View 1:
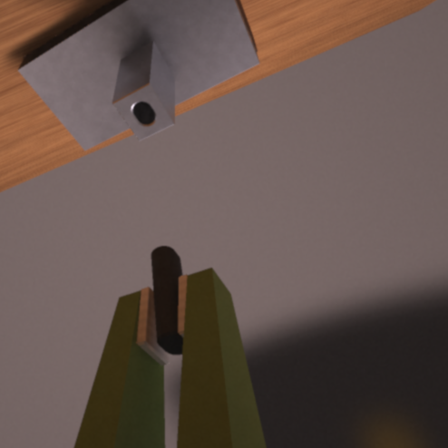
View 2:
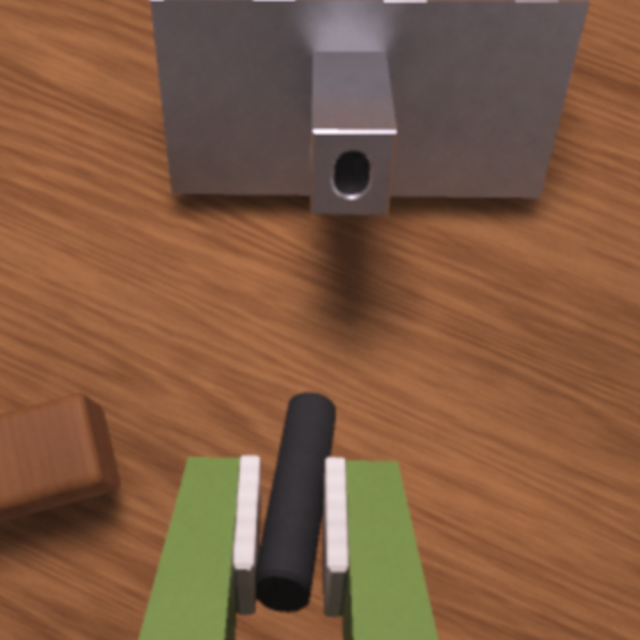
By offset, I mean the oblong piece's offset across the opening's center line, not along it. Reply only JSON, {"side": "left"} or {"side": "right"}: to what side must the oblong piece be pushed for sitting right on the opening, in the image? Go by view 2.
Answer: {"side": "right"}
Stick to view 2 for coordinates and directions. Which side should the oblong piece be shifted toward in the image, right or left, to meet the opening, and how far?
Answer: Right, 7.8 mm
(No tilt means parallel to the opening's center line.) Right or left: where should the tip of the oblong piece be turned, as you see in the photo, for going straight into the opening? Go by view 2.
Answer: left
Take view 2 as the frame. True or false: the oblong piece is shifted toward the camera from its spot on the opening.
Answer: True
